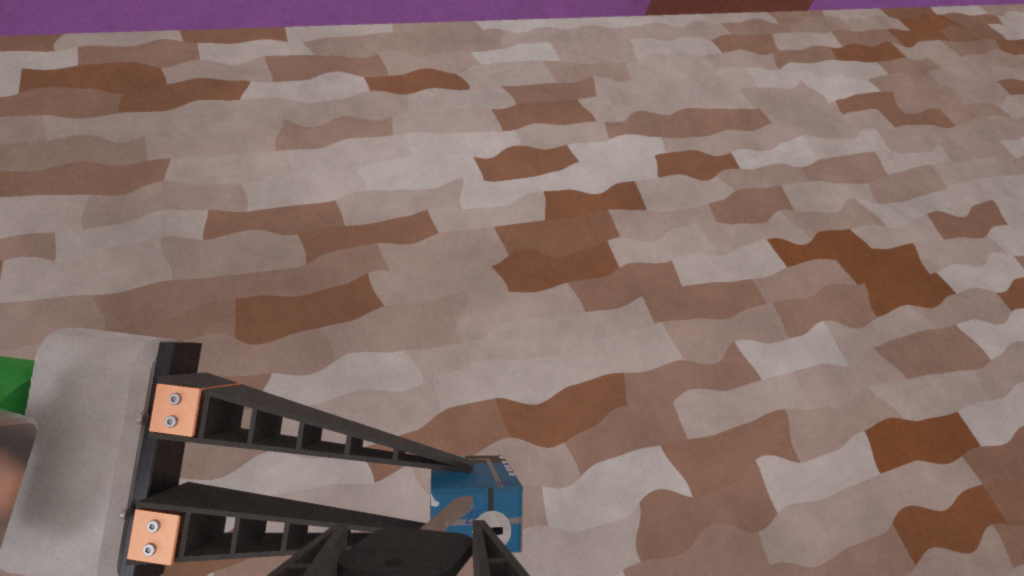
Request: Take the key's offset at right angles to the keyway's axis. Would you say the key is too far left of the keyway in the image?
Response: Yes

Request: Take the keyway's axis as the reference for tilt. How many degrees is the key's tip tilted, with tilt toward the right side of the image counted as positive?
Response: 21°

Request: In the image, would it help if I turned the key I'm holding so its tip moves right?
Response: No

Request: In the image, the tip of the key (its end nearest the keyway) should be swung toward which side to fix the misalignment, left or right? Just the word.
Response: left

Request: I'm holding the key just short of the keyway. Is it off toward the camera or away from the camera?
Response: It's off toward the camera.

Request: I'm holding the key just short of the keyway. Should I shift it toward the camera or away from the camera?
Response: I should shift it away from the camera.
